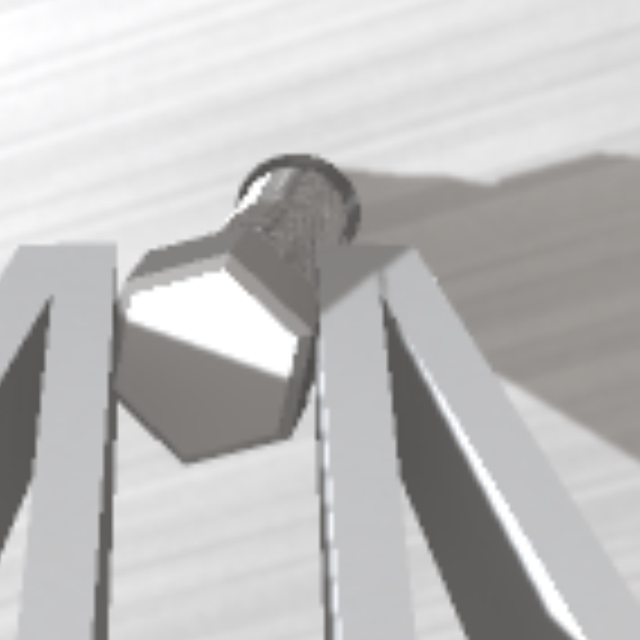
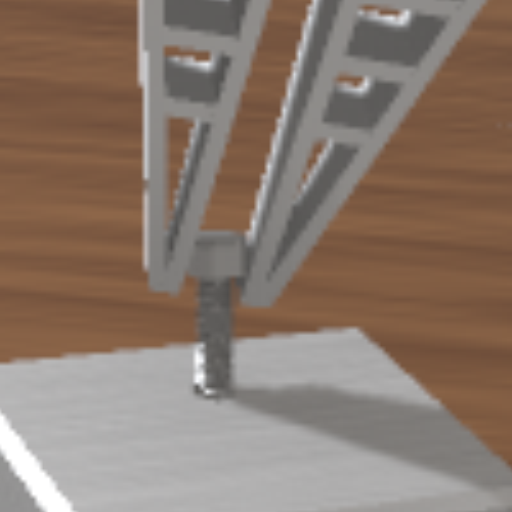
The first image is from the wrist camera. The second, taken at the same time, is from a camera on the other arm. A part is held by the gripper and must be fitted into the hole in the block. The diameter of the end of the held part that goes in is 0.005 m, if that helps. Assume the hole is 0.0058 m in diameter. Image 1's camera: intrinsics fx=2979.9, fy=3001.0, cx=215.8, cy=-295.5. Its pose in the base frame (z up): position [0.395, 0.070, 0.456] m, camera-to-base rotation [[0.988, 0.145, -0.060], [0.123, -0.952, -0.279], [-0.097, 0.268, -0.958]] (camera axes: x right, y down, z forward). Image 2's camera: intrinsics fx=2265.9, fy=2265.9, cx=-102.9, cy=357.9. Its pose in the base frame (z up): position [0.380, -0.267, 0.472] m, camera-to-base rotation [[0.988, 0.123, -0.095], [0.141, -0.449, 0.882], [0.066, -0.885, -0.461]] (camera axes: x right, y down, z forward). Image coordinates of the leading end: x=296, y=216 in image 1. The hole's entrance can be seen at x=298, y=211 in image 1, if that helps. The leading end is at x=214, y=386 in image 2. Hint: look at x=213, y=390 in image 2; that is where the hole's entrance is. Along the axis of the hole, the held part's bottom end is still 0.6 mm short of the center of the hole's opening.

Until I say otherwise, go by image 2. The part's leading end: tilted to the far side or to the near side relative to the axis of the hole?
near side
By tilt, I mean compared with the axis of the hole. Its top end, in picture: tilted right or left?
left
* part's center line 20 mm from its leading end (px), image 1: x=210, y=355
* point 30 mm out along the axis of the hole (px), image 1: x=240, y=562
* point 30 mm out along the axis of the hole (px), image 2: x=244, y=187
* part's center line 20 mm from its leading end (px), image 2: x=215, y=244
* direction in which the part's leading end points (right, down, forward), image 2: [0.04, 0.95, 0.31]
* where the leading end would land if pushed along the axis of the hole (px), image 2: x=213, y=390
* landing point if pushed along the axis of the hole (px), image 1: x=297, y=211
